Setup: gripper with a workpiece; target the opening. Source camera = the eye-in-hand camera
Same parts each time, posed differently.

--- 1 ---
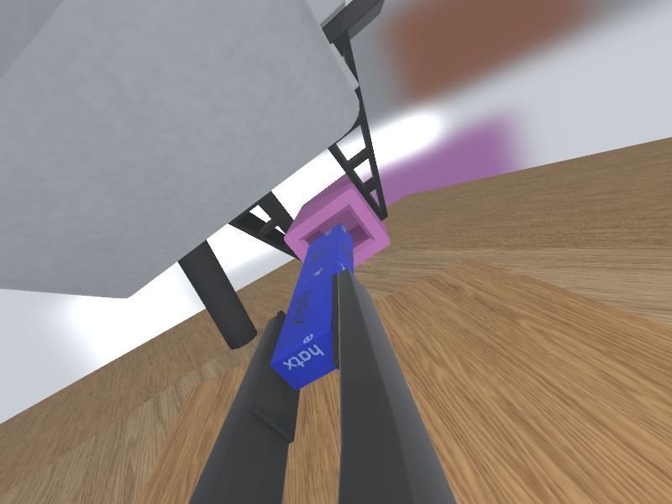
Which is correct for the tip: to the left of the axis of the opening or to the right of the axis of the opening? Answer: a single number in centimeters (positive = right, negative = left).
-0.23
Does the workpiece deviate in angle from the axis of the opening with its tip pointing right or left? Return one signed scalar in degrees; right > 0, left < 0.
0
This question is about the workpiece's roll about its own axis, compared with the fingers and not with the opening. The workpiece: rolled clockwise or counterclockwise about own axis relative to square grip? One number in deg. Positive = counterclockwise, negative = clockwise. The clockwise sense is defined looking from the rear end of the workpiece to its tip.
0
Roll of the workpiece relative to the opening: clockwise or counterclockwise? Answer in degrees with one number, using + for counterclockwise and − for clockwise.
0
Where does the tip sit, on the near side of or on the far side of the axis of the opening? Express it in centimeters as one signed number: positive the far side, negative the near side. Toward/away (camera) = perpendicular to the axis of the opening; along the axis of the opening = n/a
0.05
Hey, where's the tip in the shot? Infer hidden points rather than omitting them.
(331, 241)
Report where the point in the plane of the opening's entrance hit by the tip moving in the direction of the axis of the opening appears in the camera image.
(331, 240)
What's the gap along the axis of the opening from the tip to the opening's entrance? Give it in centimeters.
0.07 cm

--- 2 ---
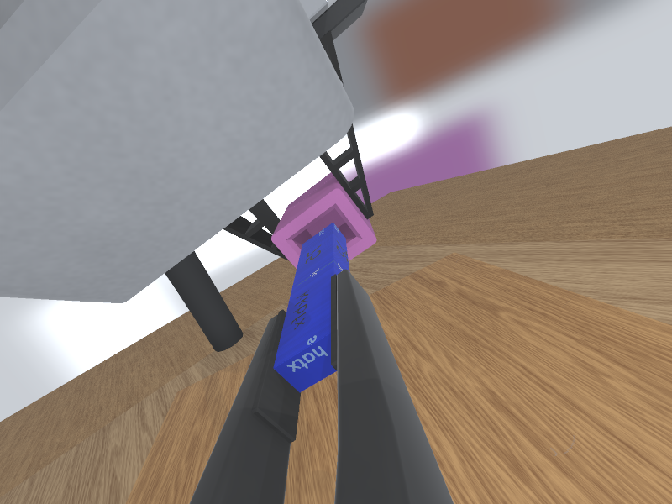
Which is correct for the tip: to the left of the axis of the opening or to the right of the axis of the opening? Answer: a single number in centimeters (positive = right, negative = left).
0.00
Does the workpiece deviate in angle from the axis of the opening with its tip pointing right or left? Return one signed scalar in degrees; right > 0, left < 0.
0
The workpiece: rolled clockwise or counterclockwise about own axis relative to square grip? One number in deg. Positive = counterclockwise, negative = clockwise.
0
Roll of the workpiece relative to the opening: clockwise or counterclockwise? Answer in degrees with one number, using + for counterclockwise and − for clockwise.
0
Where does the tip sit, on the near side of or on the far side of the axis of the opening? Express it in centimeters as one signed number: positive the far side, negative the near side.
0.00
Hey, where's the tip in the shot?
(324, 241)
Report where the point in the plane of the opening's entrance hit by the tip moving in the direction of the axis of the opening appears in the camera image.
(324, 239)
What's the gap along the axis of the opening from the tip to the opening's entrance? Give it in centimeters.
0.18 cm

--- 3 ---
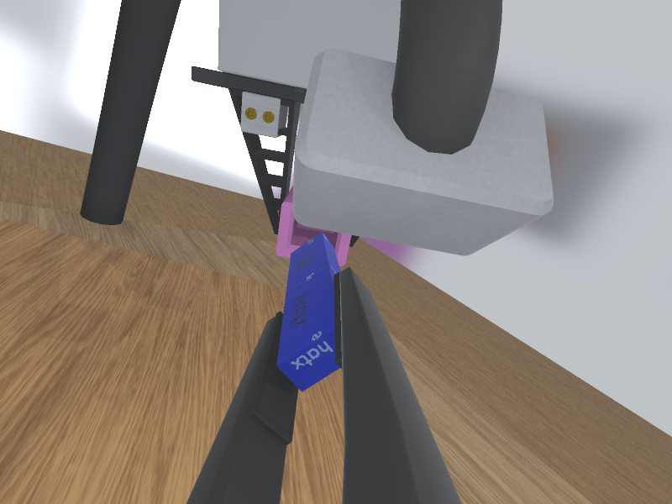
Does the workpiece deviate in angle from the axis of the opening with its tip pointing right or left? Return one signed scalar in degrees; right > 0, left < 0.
-4
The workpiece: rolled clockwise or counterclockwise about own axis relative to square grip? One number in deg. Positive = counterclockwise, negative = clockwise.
-2
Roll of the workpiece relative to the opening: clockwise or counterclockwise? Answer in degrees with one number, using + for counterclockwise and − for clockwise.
45
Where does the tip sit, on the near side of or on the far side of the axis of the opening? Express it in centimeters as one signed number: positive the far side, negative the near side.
-0.25
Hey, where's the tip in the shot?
(312, 250)
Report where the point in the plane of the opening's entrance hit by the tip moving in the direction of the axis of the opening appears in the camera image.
(315, 230)
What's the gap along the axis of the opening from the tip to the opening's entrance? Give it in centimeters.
2.58 cm
